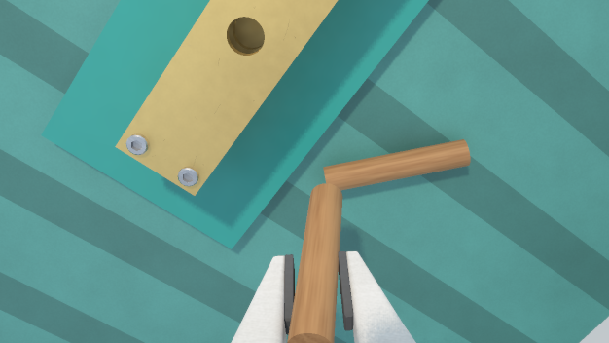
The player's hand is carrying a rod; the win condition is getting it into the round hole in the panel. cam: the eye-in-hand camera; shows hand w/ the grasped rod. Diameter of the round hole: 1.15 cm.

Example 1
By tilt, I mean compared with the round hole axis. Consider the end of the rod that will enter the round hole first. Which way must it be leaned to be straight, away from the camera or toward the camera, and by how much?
Away from the camera, 12°
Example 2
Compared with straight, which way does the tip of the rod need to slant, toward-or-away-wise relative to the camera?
Away from the camera
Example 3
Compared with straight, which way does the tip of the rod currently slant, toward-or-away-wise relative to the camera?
Toward the camera
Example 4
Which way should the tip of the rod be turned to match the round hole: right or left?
Left
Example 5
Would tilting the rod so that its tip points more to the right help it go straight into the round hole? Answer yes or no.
no
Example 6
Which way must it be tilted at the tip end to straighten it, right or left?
left
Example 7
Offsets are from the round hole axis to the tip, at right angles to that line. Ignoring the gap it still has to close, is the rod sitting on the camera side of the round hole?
No
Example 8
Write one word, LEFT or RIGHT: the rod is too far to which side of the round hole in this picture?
RIGHT
